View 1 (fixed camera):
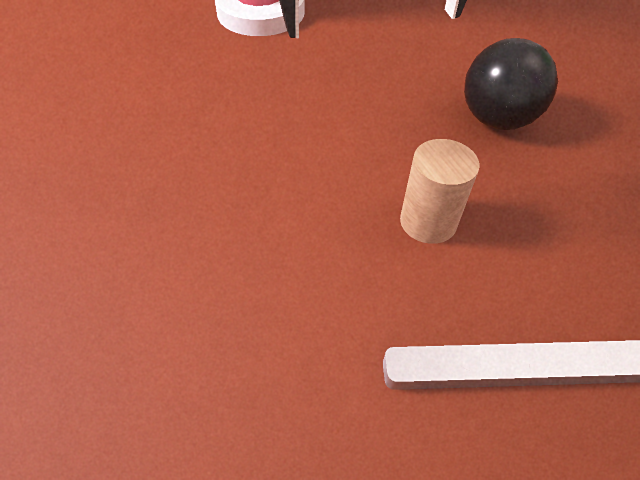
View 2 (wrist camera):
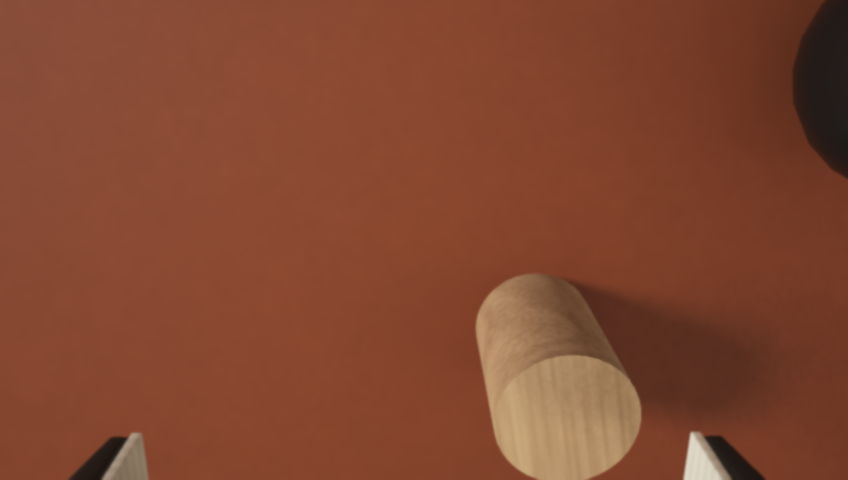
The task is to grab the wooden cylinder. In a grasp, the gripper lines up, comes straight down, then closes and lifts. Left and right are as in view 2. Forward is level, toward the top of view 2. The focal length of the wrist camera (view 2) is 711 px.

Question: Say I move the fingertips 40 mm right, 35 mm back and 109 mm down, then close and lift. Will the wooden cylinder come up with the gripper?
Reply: Yes.

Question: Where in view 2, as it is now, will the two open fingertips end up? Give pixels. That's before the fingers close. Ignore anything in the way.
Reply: (410, 341) and (673, 341)

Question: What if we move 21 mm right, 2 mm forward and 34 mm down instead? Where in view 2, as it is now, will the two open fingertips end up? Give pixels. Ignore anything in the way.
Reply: (312, 347) and (730, 347)

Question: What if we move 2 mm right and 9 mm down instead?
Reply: (177, 426) and (676, 425)

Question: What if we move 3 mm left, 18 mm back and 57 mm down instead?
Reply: (227, 376) and (577, 376)

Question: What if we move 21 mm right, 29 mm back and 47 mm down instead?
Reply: (327, 441) and (689, 440)

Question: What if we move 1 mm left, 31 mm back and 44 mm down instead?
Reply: (227, 455) and (594, 454)

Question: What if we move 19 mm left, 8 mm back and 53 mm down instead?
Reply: (152, 346) and (517, 346)
